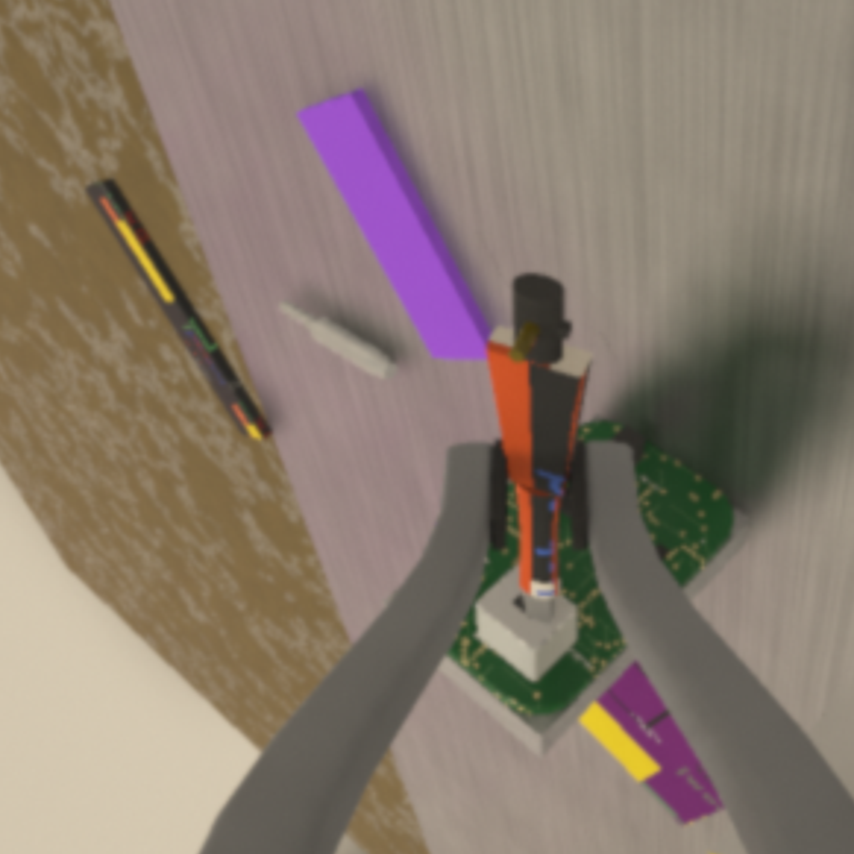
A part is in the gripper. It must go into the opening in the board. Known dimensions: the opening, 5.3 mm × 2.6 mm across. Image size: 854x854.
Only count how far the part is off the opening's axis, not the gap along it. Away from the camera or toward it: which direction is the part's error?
Toward the camera.
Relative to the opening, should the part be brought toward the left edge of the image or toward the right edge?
It should be brought toward the left edge.
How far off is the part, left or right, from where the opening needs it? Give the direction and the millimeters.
2.4 mm right
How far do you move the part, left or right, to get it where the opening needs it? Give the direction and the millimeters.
2.4 mm left
